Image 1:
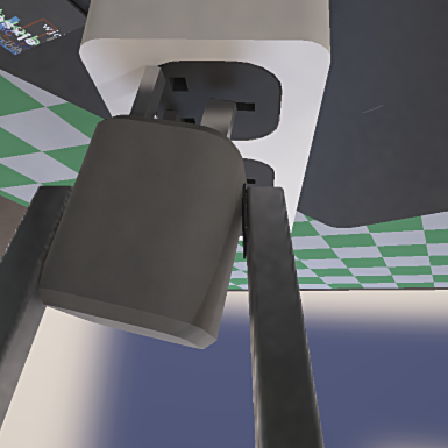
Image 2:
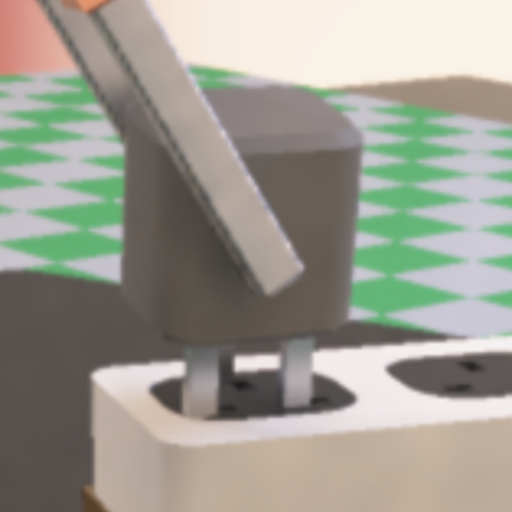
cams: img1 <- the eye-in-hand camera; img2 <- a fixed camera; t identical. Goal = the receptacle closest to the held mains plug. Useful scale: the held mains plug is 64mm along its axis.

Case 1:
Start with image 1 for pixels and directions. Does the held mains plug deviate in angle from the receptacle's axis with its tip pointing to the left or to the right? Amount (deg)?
right, 9.0°
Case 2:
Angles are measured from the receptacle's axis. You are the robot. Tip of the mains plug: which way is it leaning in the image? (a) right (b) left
a
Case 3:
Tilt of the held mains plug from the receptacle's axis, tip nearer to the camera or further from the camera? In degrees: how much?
nearer, 1.5°
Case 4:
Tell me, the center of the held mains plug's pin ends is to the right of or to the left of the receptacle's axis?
left
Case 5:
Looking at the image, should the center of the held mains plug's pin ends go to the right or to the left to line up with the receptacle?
right
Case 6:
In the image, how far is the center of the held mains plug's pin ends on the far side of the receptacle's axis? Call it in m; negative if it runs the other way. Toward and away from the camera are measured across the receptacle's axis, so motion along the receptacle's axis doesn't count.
-0.006
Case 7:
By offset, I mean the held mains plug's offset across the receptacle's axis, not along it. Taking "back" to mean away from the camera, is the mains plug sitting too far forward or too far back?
too far forward
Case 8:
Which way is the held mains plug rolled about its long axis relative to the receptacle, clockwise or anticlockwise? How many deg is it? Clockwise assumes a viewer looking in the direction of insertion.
anticlockwise, 2.9°
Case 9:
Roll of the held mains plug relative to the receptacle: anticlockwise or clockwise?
anticlockwise
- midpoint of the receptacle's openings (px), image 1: (215, 106)
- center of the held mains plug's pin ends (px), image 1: (197, 99)
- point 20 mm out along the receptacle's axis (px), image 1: (210, 166)
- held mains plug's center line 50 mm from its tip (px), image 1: (147, 270)
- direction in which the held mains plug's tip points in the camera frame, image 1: [0.23, -0.89, 0.38]
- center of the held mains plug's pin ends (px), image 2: (230, 392)
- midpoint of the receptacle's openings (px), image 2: (252, 393)
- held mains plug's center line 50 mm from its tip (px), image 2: (242, 176)
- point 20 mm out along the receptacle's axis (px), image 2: (252, 306)
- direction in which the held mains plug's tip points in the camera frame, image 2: [-0.11, 0.87, 0.49]
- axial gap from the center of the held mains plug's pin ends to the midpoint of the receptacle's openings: 0.002 m
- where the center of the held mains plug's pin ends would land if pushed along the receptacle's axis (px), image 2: (230, 401)
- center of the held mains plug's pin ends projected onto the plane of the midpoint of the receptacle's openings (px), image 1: (197, 93)
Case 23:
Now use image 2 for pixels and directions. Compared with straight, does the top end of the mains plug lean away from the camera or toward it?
toward
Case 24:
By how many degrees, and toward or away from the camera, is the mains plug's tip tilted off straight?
8.6 degrees, away from the camera.
